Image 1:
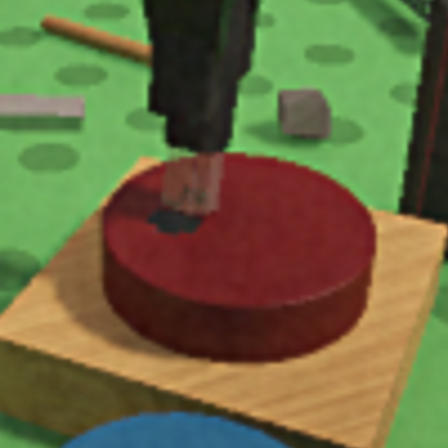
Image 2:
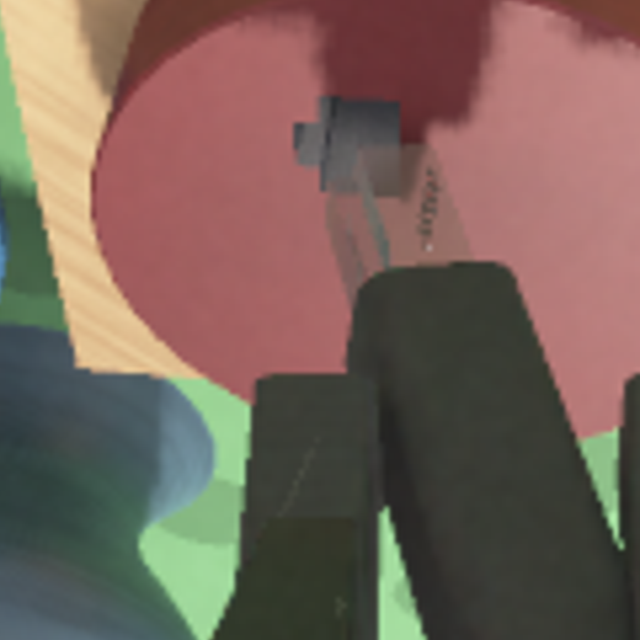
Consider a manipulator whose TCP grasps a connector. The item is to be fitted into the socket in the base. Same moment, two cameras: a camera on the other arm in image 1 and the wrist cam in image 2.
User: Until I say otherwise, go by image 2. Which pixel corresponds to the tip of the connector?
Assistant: [386, 192]

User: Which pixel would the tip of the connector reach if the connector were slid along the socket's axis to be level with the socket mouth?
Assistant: [389, 168]

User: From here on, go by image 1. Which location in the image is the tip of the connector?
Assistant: [188, 207]

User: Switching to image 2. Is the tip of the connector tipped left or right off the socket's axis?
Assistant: left

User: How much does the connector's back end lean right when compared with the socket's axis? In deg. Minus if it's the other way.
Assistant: 18.6

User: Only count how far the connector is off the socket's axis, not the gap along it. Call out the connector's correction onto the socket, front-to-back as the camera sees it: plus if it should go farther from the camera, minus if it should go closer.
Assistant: -2.0 mm

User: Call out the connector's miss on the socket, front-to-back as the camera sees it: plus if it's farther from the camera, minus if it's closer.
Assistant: +2.0 mm

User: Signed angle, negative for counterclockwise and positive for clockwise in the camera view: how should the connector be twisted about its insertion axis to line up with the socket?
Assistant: -8.3°

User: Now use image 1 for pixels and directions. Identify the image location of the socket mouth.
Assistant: [174, 221]

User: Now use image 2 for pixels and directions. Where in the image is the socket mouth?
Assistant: [358, 148]

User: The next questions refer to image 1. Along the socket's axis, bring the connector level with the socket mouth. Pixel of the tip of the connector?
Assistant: [188, 217]

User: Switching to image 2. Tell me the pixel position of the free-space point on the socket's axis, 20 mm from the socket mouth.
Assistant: [331, 322]

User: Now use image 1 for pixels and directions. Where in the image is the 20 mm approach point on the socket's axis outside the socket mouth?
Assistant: [176, 148]

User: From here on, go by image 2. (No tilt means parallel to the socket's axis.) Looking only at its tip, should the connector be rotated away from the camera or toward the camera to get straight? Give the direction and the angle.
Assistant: Toward the camera, 3.8°

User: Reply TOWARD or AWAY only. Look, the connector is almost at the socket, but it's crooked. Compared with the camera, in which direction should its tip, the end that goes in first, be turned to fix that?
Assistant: TOWARD

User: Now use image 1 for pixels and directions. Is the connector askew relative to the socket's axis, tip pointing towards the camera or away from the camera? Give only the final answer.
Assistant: towards

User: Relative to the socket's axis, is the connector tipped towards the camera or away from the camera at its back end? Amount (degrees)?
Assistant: 18.2 degrees away
